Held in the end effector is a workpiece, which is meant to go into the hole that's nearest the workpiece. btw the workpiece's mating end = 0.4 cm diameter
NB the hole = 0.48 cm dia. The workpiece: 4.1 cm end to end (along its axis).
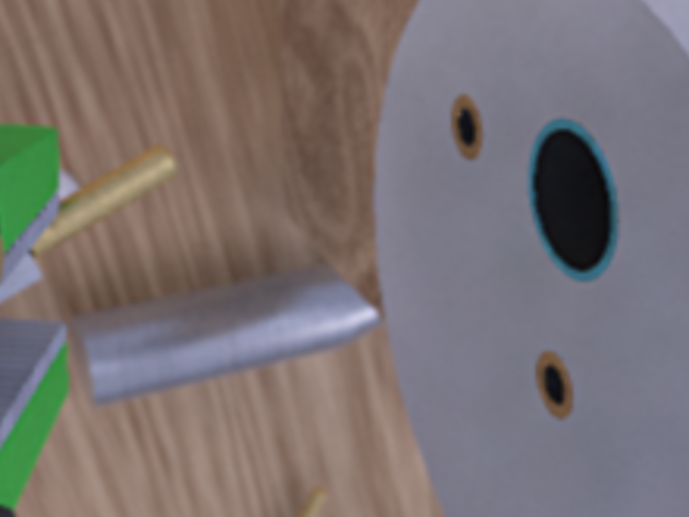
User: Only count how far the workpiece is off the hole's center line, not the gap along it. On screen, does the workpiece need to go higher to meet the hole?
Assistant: No
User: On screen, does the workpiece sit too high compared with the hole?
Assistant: Yes
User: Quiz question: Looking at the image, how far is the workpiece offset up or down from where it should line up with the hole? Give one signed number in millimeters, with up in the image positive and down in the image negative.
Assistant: +1.6 mm
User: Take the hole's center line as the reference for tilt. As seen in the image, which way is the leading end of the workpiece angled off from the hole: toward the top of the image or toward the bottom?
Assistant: top
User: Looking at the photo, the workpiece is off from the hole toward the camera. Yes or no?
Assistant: No
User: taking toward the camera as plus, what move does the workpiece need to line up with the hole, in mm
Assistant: +1.4 mm
